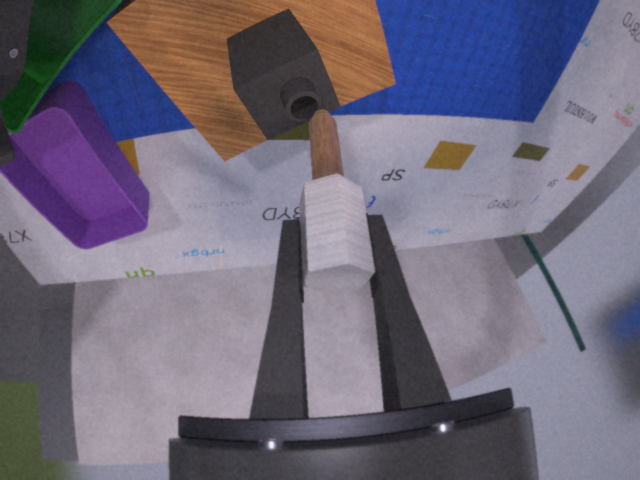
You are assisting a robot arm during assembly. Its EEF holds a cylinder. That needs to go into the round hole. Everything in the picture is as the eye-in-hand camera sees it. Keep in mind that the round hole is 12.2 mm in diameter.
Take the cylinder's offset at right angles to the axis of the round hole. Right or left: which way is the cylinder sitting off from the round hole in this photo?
right
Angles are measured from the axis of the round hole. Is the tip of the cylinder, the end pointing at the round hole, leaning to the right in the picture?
Yes
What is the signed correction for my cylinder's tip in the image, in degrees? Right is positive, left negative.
-12°
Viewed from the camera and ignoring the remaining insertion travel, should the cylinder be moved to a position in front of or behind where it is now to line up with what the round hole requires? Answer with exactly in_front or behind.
in_front
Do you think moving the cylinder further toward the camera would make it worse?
No
